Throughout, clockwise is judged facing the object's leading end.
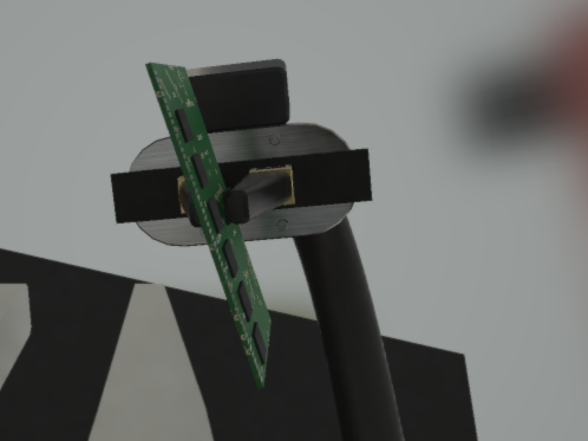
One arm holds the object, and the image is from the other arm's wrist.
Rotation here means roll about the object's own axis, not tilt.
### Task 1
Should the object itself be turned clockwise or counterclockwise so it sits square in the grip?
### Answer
clockwise
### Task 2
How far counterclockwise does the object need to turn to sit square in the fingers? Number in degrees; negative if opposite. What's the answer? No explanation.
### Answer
-12.6
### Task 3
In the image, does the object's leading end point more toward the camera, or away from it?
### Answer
toward
